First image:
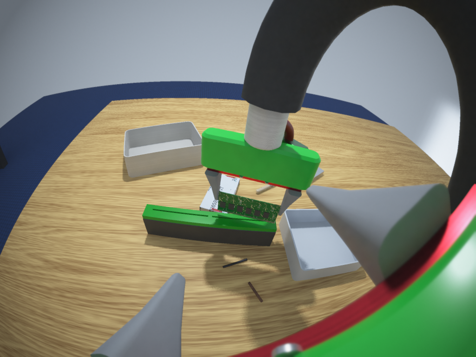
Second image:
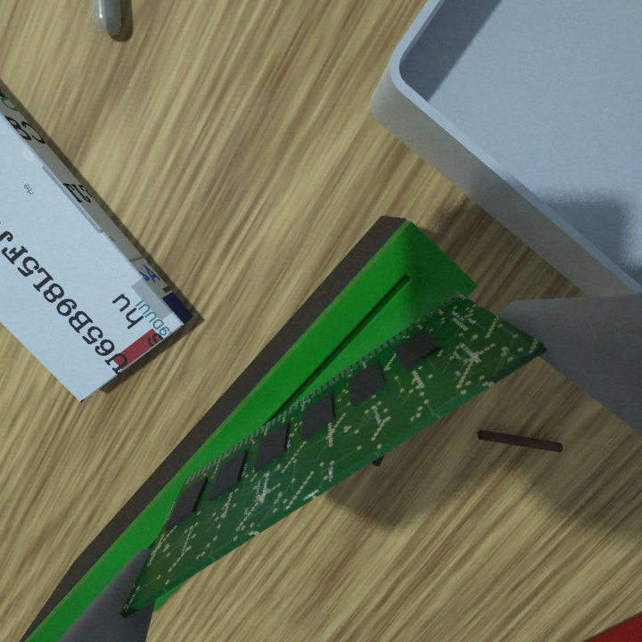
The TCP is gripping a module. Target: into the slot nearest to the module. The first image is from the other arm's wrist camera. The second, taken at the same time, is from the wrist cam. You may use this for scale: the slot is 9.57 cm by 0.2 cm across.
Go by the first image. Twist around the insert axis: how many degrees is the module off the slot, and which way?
12.0°, clockwise

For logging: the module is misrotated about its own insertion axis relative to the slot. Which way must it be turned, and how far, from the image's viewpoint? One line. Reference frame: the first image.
counterclockwise 12.0 degrees

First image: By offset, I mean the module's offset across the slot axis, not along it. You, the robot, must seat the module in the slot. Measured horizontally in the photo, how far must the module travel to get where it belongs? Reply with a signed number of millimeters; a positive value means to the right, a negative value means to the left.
-6.6 mm

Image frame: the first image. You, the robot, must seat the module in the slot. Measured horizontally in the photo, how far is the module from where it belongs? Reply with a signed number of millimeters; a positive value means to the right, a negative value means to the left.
+6.6 mm

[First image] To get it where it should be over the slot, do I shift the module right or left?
left
